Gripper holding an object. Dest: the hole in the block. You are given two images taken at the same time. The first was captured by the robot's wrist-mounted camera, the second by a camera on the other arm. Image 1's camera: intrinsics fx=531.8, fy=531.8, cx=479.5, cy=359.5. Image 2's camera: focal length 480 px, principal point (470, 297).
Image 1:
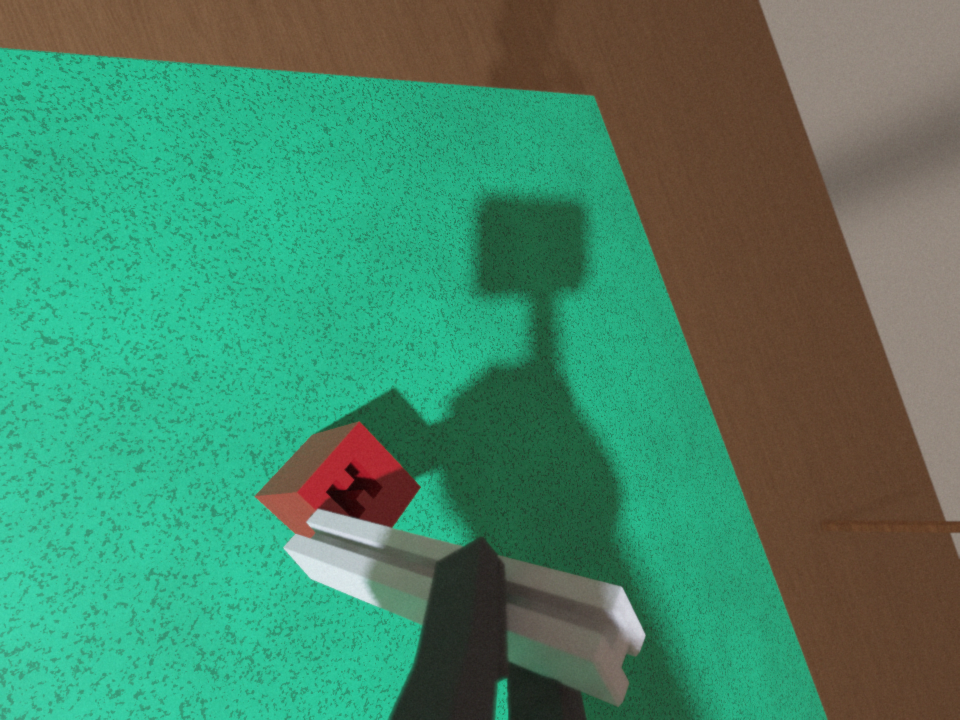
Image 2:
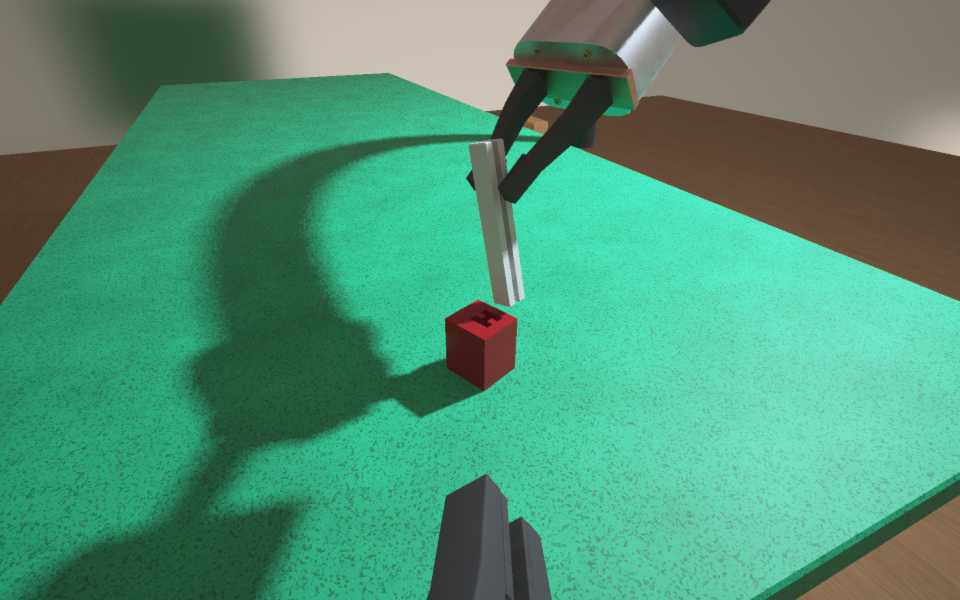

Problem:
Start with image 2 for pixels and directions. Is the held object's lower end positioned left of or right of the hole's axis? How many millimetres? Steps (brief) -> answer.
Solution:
Tip at (509, 301), hole at (486, 318)
Gap along the axis ≈ 2.8 mm
Pushed straight in, it lands at (509, 305)
Its miss has a component of 22.5 px right
Scale that way ≈ 1.62 px/mm
Offset = 22.5 / 1.62 = 13.9 mm
=> right, 13.9 mm
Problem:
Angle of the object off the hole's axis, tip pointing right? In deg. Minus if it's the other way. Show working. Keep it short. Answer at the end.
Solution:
Tip at (509, 301)
50 mm back along its center line: (497, 224)
If it were straight, that would be at (512, 227)
The difference has a component of 14.9 px left
At about 1.73 px/mm, that's 14.9 / 1.73 = 8.6 mm
Its back end leans asin(8.6 / 50) = 10° that way, so its tip points right
=> 10
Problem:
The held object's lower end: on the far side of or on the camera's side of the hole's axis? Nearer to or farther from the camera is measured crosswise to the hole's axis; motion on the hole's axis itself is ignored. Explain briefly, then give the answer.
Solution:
Image 2: tip at (509, 301), hole at (486, 318)
Image 1: tip at (312, 543), hole at (355, 489)
Let g be the gap along the axis, d the offset away from image 2's camera, and s the offset to the right in image 2
s ≈ 13.9 mm
In image 2 it looks 10.7 mm out along the axis: 0.83 g + 0.56 d - 0.02 s = 10.7
In image 1 it looks 14.1 mm across the axis (down is positive): 0.99 d - 0.1 s = 14.1
Solving: g = 2.7 mm, d = 15.6 mm
=> far side
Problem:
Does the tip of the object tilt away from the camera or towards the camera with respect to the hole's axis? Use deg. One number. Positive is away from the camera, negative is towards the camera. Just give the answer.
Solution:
-9
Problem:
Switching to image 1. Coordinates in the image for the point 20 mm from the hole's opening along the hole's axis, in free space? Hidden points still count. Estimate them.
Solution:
(387, 486)
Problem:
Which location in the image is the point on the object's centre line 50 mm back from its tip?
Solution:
(432, 583)
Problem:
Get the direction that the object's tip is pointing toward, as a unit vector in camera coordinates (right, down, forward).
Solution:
[-0.76, 0.04, 0.65]
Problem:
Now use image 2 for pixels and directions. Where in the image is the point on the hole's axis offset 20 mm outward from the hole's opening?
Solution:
(486, 289)
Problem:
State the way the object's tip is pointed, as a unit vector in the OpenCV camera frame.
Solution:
[0.17, 0.91, 0.37]
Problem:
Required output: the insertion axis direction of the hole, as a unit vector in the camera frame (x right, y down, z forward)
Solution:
[0.00, 0.85, 0.52]
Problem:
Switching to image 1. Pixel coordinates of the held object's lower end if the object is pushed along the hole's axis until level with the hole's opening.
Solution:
(309, 542)
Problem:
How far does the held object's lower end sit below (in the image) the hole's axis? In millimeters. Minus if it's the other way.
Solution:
15.5
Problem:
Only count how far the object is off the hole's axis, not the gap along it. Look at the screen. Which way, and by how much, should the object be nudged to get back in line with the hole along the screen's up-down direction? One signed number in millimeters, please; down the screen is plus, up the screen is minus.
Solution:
-15.5 mm
